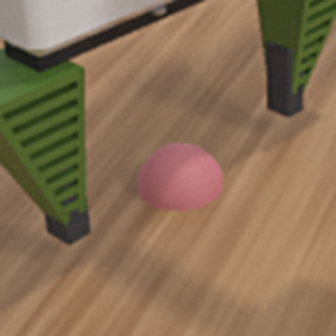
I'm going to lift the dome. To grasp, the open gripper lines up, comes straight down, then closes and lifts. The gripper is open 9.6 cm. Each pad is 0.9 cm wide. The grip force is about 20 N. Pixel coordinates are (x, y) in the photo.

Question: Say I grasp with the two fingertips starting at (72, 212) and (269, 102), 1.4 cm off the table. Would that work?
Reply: No
